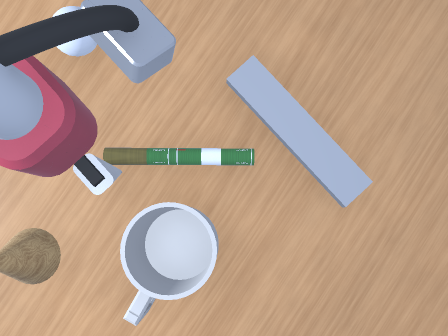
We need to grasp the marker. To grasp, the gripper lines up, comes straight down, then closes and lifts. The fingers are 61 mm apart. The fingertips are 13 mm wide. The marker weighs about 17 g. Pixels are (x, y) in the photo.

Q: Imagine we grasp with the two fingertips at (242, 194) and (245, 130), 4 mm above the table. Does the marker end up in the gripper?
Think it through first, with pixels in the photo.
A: Way in: clear.
The fingers overlap it by 12 mm from their tips.
Width at the pads: 15 mm
Once gripped, the pads press on it head-on.
Weight: about 17 g
Center of mass: (179, 156), 61 mm horizontally from the middle of where it's gripped
The pads can hold that.
Answer: Yes
